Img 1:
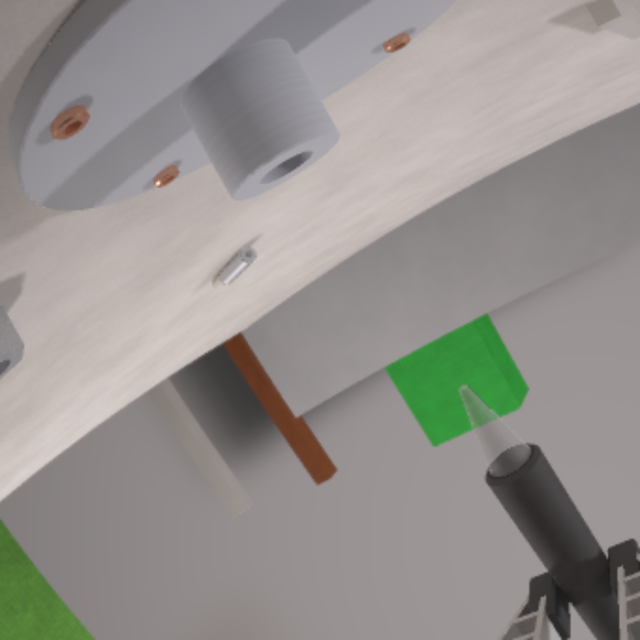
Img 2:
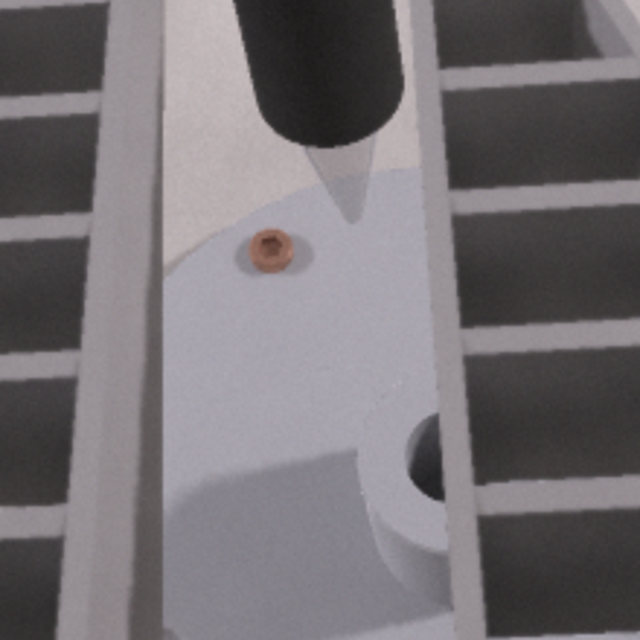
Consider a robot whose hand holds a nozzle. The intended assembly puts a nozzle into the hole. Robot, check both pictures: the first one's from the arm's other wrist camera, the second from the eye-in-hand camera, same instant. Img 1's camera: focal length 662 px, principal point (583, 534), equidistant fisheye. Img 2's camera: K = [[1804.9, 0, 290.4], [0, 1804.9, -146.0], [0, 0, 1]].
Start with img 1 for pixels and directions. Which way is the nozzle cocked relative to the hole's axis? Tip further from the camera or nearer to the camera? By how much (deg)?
7° nearer
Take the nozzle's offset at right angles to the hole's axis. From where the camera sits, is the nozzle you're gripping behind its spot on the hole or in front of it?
Behind
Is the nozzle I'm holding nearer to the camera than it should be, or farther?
It's farther than it should be.
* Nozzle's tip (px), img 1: (462, 387)
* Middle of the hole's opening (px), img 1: (286, 167)
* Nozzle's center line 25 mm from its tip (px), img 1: (520, 476)
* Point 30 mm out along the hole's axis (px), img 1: (360, 295)
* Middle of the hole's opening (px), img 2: (451, 456)
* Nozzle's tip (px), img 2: (352, 214)
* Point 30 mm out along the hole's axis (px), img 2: (437, 363)
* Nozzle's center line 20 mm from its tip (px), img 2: (331, 94)
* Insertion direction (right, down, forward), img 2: [0.12, 0.61, 0.79]
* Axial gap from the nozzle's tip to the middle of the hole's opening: 57.4 mm
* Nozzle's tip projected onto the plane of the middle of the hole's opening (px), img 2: (394, 417)
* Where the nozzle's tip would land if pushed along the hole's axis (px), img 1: (324, 148)
